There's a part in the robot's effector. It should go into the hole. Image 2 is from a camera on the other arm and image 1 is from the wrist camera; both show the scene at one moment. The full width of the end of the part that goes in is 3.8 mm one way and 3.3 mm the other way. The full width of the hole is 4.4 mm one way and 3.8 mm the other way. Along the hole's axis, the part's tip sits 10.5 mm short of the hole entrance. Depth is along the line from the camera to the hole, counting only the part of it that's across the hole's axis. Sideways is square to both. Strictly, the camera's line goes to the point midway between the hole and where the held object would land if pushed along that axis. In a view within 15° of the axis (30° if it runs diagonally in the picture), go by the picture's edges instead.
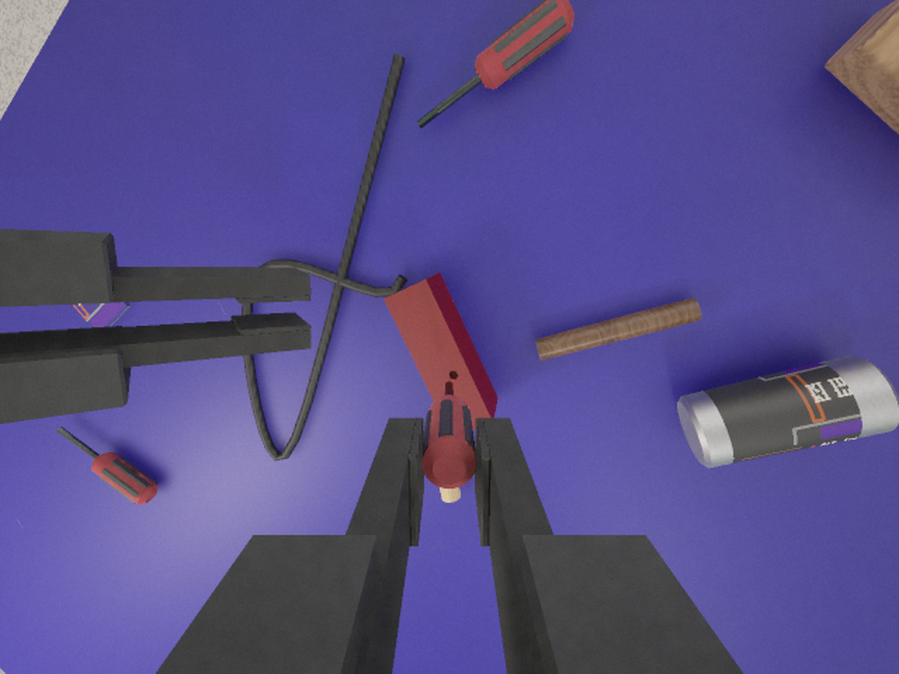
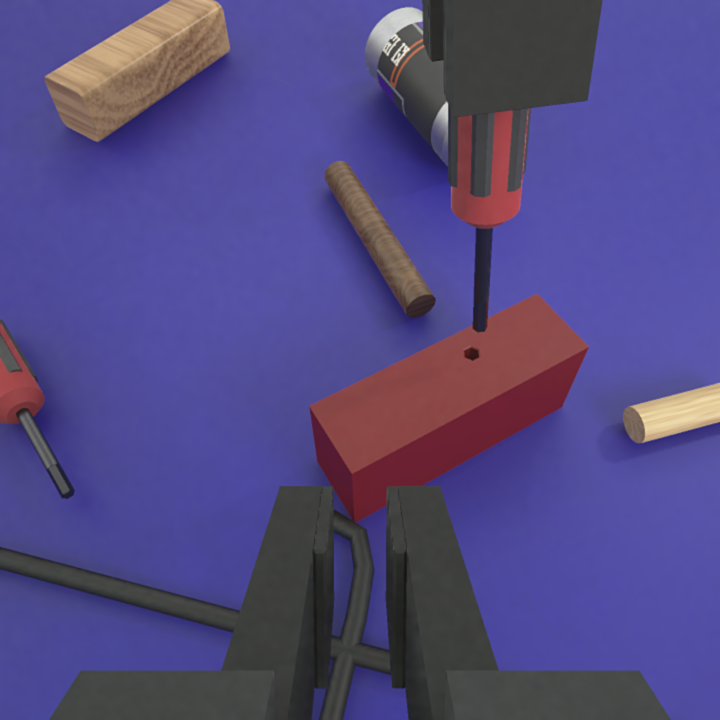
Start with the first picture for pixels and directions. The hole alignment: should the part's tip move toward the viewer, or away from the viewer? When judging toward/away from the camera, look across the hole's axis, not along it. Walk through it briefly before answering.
The first picture: leading end at [449, 384], hole at [453, 375]
The second picture: leading end at [479, 328], hole at [471, 353]
Let g be the gap along the axis, d the offset away from the first picture's camera, and s the offset to the right in the first picture
s ≈ 0.4 mm
In the first picture it looks 4.5 mm out along the axis: 0.37 g + 0.93 d = 4.5
In the second picture it looks 6.5 mm out along the axis: 0.6 g - 0.09 d + 0.8 s = 6.5
Solving: g = 10.4 mm, d = 0.7 mm
=> Toward
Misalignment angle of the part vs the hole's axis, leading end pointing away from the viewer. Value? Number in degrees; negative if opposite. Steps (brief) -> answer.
Leading end at [449, 384]
50 mm back along its center line: [449, 430]
If it were straight, that would be at [421, 438]
The difference has a component of 18.7 px toward the viewer
At about 2.74 px/mm, that's 18.7 / 2.74 = 6.8 mm
Its back end leans asin(6.8 / 50) = 8° that way, so its leading end points away from the viewer
=> 8
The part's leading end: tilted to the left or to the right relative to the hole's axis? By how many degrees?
8 deg left
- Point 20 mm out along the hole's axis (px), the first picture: [445, 391]
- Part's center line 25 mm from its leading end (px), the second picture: [483, 247]
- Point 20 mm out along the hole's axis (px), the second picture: [481, 304]
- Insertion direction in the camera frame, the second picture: [0.01, 0.58, 0.82]
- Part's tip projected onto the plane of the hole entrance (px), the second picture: [474, 352]
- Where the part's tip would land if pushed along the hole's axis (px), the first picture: [453, 376]
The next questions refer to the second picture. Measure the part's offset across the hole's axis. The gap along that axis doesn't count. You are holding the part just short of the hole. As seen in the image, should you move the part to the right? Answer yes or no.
No
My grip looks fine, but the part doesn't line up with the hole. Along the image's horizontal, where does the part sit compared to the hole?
To the right of it.
